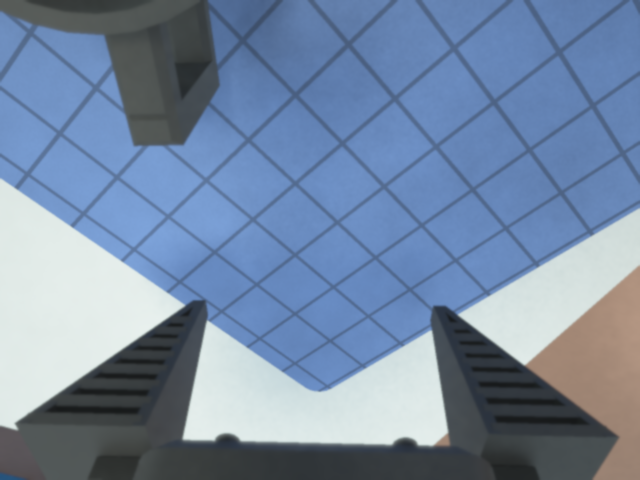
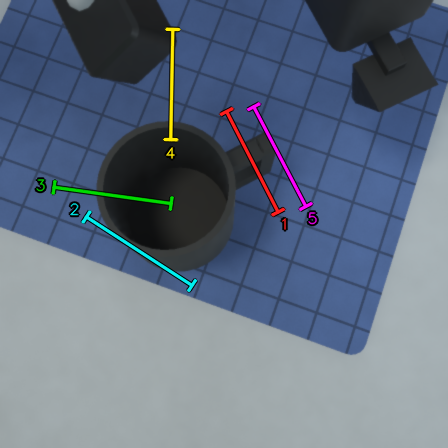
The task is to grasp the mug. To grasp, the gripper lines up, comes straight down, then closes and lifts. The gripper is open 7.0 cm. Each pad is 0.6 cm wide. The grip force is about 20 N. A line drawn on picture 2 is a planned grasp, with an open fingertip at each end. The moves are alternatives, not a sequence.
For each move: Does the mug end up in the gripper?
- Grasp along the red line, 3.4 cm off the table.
Yes.
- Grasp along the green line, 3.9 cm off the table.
Yes.
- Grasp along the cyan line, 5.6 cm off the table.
No.
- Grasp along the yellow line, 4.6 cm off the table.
No.
